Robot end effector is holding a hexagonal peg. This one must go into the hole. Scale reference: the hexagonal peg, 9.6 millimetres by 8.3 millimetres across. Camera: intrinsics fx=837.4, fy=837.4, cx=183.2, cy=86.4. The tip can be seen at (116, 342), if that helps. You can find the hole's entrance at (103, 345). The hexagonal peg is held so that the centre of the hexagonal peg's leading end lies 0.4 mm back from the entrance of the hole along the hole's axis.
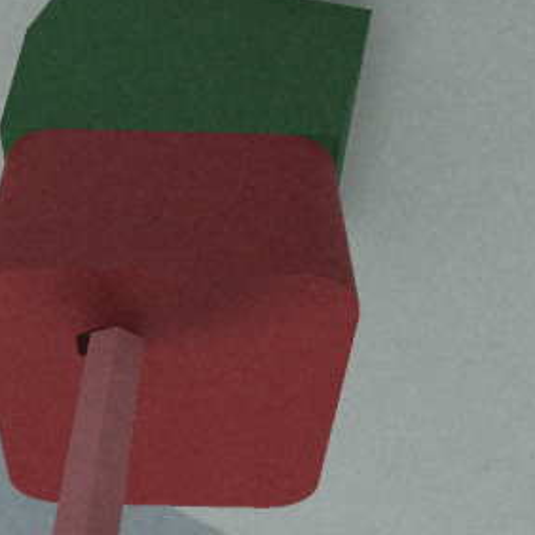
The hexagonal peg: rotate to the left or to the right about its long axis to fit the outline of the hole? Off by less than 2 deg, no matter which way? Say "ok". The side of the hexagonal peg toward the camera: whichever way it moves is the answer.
Left

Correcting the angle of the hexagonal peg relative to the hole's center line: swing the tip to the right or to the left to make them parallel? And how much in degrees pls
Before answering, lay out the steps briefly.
Tip at (116, 342)
20 mm back along its center line: (97, 463)
If it were straight, that would be at (105, 466)
The difference has a component of 8.3 px to the left
At about 7.22 px/mm, that's 8.3 / 7.22 = 1.1 mm
Its rear end leans asin(1.1 / 20) = 3° that way, so its tip points to the right
Answer: Left, 3 deg

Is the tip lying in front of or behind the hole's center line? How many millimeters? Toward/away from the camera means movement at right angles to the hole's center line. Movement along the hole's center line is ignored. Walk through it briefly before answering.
Tip at (116, 342), hole at (103, 345)
Gap along the axis ≈ 0.4 mm
Pushed straight in, it lands at (117, 340)
Its miss has a component of 6.1 px toward the viewer
Scale that way ≈ 3.71 px/mm
Offset = 6.1 / 3.71 = 1.6 mm
Answer: In front, 1.6 mm

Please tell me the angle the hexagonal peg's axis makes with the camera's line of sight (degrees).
54 deg

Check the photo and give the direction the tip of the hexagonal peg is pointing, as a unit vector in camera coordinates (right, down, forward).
[0.07, -0.59, 0.80]

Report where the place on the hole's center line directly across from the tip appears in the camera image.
(103, 347)

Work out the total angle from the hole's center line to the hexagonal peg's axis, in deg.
4 deg
